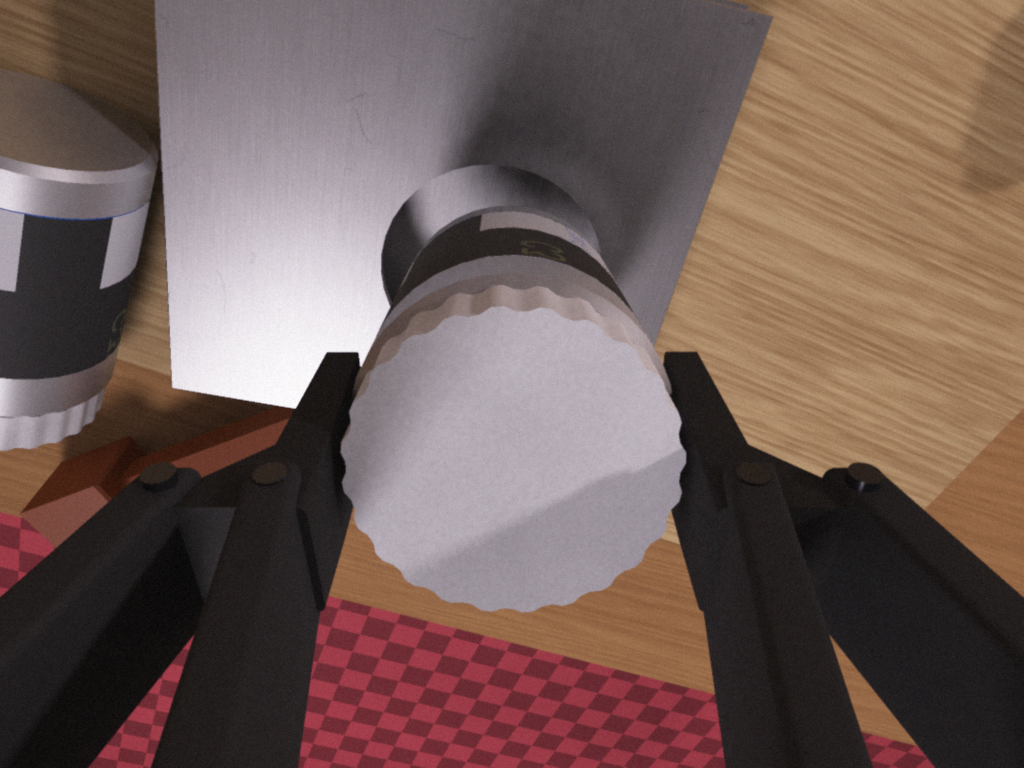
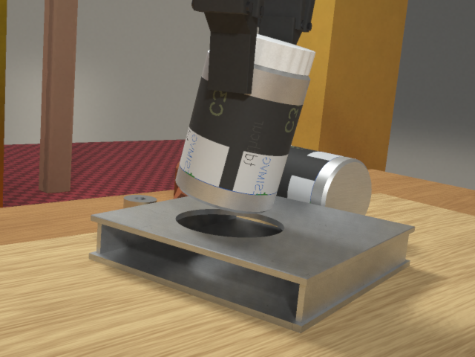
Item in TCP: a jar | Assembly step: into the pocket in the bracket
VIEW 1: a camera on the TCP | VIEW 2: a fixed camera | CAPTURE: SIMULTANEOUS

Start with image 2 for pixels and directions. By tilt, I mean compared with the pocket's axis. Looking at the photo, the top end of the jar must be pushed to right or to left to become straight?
left
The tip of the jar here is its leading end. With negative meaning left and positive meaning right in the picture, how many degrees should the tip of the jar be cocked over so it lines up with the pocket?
10°
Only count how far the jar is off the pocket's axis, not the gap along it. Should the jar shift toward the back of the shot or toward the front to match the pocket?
Toward the back
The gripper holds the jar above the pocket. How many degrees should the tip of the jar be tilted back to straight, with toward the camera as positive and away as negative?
+5°
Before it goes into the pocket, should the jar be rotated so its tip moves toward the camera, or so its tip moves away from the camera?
It should be rotated so its tip moves toward the camera.
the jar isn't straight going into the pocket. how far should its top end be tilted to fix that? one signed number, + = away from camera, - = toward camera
+5°
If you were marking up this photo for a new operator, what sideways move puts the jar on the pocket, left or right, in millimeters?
Right, 4.8 mm
